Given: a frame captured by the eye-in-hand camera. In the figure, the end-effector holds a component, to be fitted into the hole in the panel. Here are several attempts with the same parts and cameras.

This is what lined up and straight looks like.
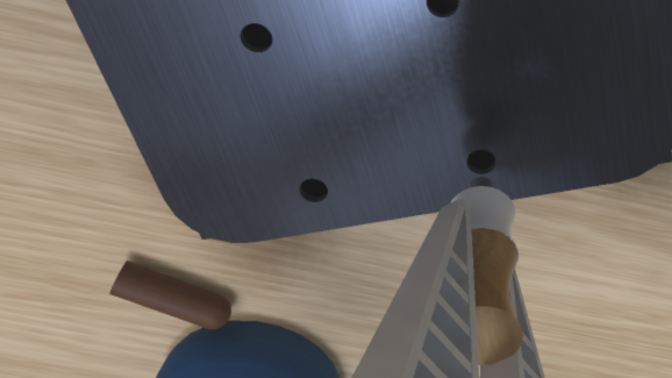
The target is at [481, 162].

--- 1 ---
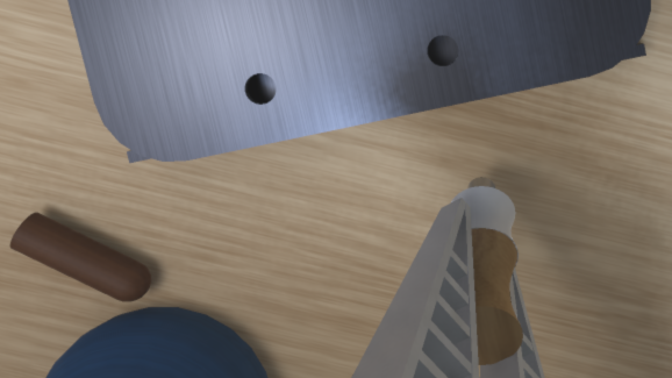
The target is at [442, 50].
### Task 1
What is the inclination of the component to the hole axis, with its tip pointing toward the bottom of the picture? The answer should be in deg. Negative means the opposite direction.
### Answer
-21.8
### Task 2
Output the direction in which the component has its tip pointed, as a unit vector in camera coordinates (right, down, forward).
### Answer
[0.00, -0.45, 0.89]

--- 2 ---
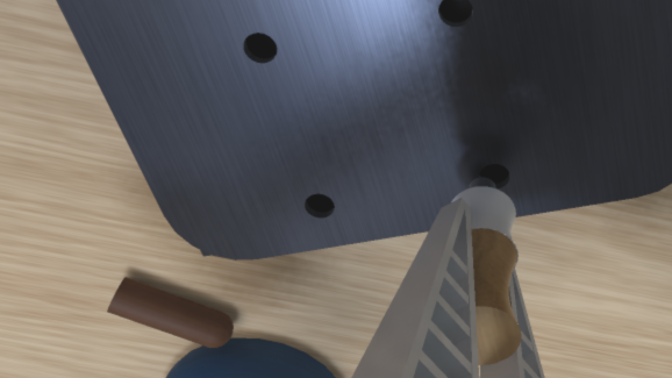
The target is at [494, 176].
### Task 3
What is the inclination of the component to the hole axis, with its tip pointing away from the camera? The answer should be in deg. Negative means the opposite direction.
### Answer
0.1
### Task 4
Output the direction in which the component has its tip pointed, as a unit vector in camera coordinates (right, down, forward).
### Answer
[0.01, -0.45, 0.89]

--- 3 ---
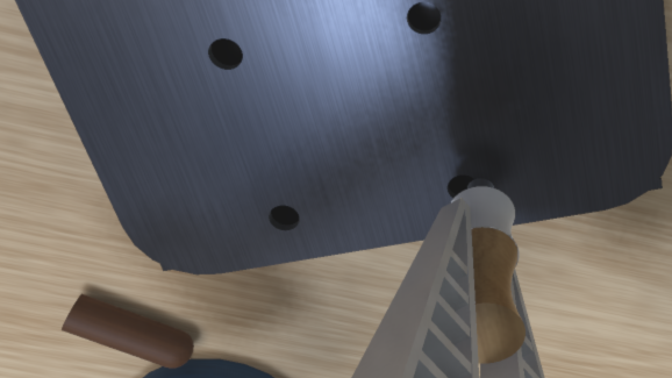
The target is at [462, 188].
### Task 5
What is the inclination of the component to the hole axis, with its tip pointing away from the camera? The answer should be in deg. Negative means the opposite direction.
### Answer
-1.2
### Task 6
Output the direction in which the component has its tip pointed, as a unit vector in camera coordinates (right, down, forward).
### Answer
[-0.01, -0.43, 0.90]

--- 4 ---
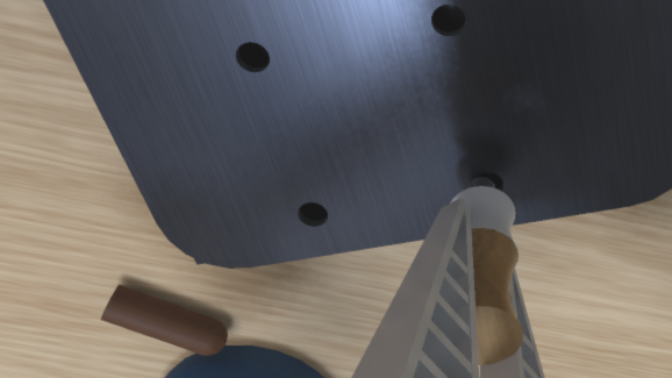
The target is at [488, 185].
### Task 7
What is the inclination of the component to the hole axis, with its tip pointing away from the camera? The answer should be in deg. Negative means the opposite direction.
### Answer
0.0
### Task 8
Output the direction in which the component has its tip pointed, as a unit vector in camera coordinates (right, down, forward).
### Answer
[0.00, -0.45, 0.89]

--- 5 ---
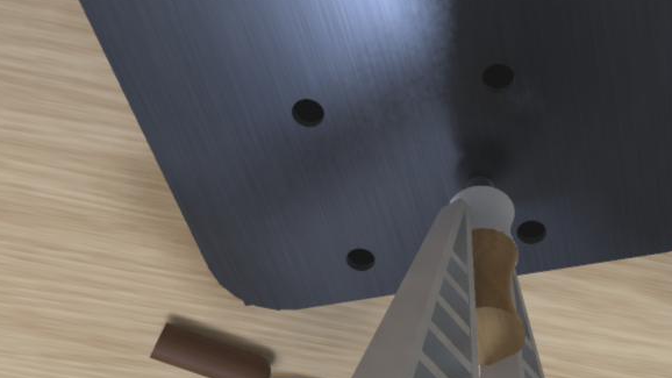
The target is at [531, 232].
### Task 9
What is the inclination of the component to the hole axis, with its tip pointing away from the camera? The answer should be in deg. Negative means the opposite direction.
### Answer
-0.6
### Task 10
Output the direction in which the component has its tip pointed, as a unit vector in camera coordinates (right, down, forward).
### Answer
[-0.02, -0.46, 0.89]

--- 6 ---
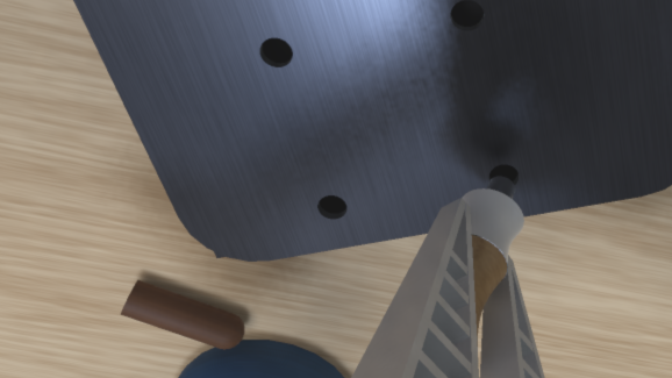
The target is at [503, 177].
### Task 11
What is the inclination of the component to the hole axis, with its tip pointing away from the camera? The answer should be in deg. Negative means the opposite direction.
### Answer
-5.0
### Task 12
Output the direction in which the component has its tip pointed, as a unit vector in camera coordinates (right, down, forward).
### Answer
[0.29, -0.52, 0.81]

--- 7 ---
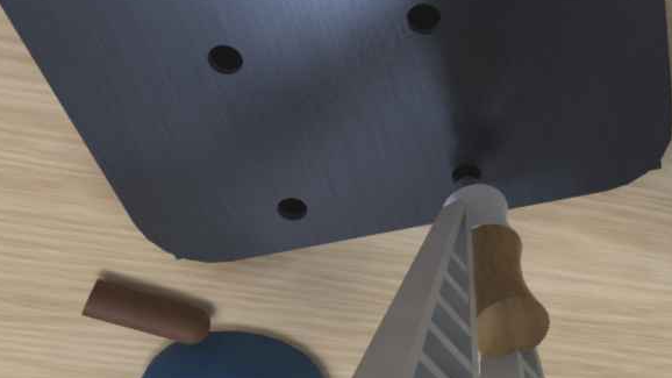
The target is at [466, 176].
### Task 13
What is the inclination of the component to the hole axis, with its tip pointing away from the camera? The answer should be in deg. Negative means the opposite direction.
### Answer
5.3
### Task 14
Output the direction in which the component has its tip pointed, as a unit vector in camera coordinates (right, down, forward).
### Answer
[-0.19, -0.42, 0.89]
